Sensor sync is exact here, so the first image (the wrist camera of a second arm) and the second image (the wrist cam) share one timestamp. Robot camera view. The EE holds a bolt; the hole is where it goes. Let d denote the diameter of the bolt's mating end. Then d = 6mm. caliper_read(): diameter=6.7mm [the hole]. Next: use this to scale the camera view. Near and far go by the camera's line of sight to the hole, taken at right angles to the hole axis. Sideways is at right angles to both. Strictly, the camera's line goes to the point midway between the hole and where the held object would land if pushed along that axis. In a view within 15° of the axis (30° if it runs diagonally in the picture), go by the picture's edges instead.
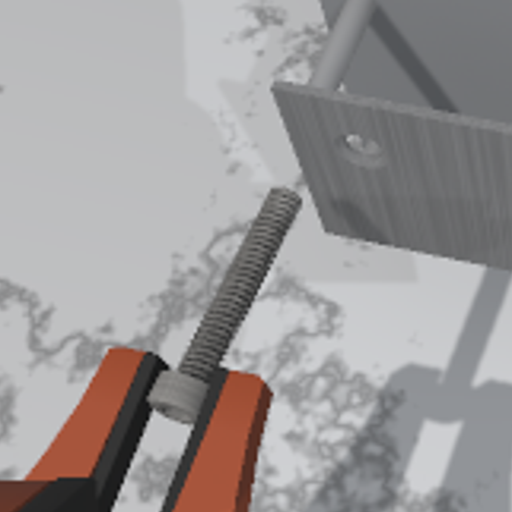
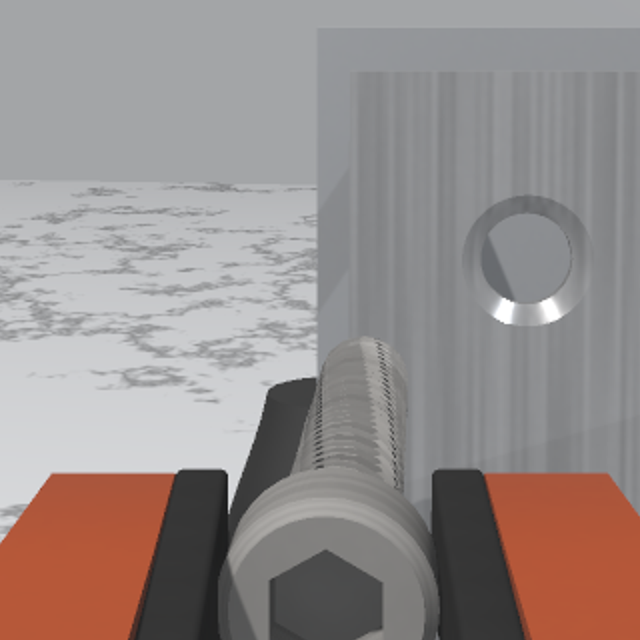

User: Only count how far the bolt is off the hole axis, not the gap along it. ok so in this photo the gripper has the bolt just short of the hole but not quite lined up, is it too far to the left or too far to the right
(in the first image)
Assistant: too far to the left
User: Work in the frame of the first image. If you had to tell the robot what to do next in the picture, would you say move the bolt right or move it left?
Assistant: I'd say move it right.
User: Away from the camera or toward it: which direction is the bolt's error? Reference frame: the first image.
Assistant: Away from the camera.
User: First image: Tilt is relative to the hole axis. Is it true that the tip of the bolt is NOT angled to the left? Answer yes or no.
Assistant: yes
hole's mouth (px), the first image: (361, 151)
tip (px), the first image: (287, 195)
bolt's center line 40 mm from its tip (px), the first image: (178, 406)
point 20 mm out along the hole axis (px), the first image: (318, 251)
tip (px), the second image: (364, 378)
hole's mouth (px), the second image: (528, 260)
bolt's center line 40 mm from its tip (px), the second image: (327, 602)
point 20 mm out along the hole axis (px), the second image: (566, 314)
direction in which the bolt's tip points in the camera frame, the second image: [0.06, -0.06, 1.00]
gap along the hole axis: 7.3 mm
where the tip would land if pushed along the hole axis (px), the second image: (363, 354)
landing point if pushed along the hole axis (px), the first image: (302, 161)
